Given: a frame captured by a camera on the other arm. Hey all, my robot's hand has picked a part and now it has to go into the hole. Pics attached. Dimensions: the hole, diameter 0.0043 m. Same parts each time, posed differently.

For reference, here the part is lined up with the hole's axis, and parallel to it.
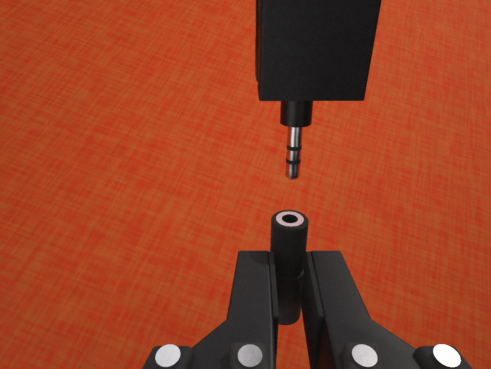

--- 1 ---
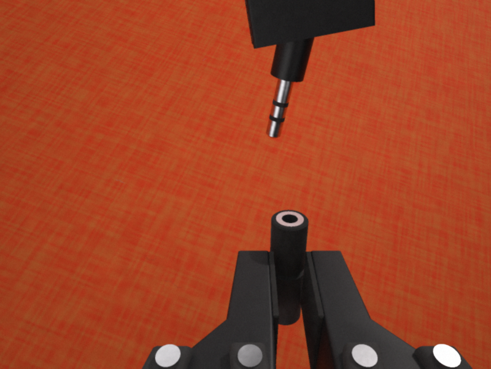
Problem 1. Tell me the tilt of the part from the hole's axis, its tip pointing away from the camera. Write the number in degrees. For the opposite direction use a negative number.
4
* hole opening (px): [289, 218]
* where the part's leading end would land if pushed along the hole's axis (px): [270, 219]

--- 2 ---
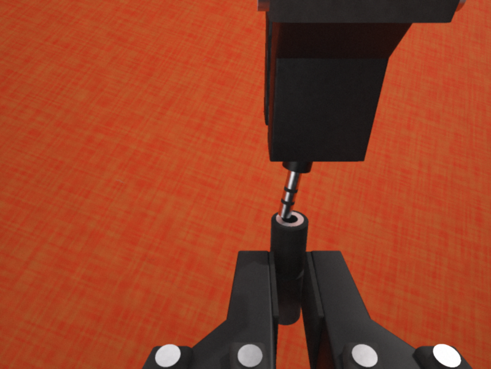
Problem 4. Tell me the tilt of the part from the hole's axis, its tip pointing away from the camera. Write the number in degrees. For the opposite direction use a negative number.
-4
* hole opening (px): [289, 218]
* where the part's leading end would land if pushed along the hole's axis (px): [283, 218]
